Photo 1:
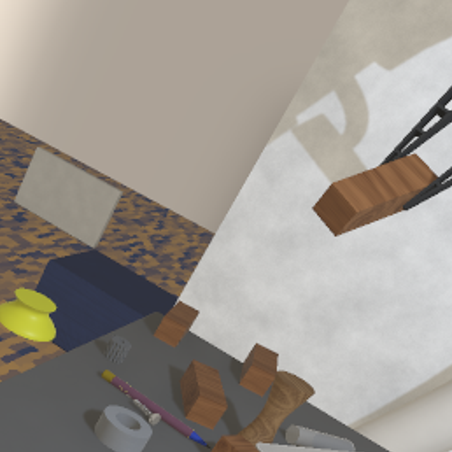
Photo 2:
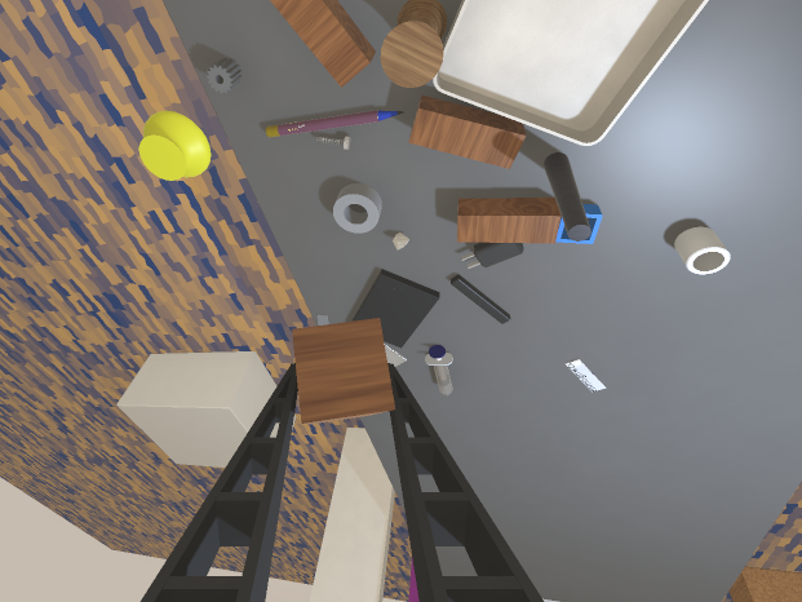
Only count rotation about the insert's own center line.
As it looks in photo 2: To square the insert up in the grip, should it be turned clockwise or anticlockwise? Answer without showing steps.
Clockwise
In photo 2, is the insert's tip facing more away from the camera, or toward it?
Away
